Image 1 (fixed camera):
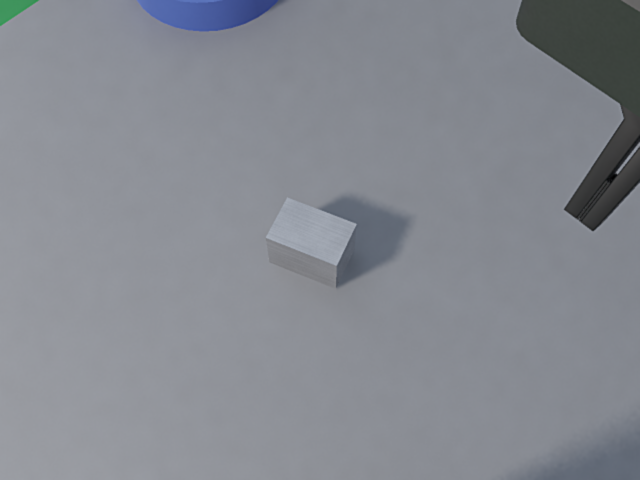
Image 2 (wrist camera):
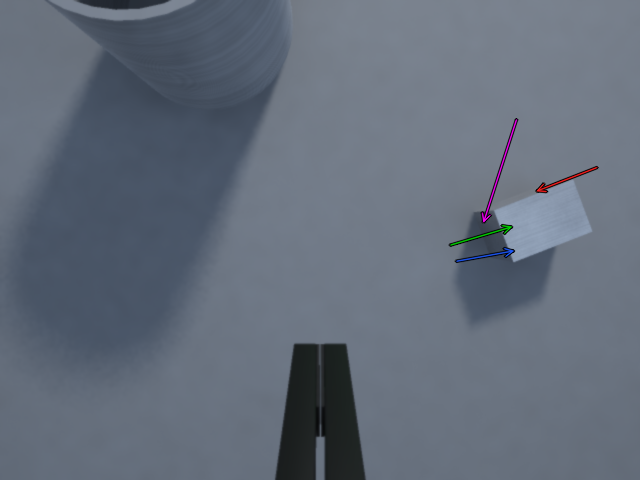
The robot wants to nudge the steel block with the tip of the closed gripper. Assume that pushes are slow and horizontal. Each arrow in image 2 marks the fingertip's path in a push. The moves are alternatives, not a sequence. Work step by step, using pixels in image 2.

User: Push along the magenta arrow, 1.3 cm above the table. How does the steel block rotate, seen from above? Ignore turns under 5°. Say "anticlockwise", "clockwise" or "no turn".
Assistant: Center of mass: [529, 221]
Path: [516, 119] to [483, 221]
Looking along the push, its line passes 2.0 cm right of the center of mass.
Pushing on the right turns it counterclockwise.
Answer: anticlockwise

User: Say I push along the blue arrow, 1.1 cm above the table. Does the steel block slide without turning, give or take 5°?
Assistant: Center of mass: [529, 221]
Path: [456, 261] to [512, 251]
Looking along the push, its line passes 1.3 cm right of the center of mass.
Pushing on the right turns it counterclockwise.
Answer: No.
